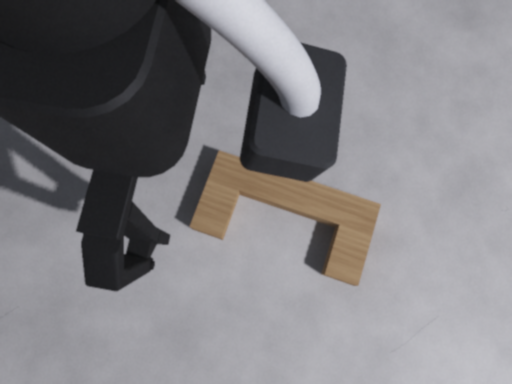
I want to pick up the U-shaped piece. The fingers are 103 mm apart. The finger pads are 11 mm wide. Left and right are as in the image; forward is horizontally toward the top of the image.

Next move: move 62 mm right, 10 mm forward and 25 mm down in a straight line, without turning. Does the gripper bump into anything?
No.
